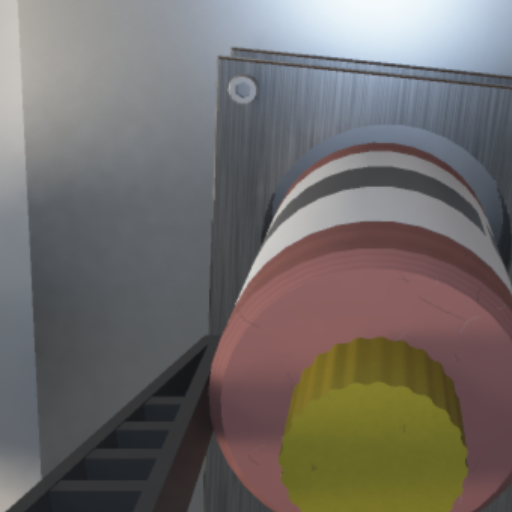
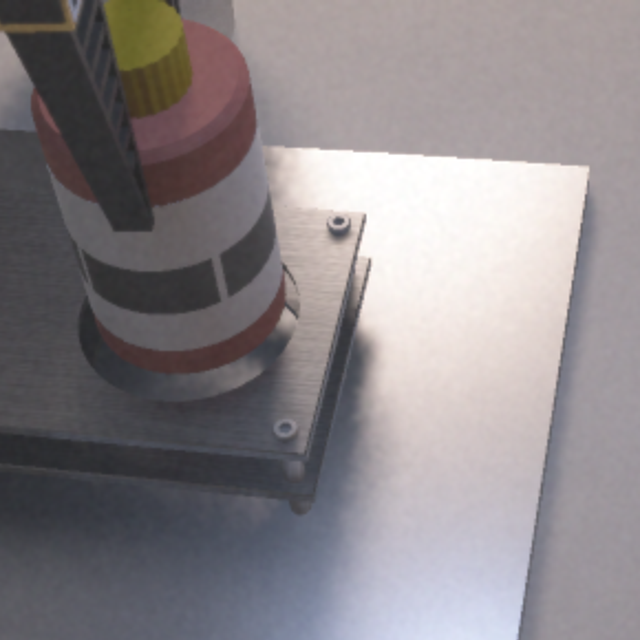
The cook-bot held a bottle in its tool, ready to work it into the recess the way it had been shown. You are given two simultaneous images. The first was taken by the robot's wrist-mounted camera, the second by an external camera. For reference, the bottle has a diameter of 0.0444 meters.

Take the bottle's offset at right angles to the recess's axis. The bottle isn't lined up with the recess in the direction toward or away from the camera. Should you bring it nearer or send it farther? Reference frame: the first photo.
Farther
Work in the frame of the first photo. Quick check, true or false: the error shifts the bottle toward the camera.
True
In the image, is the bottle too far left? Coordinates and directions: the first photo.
Yes
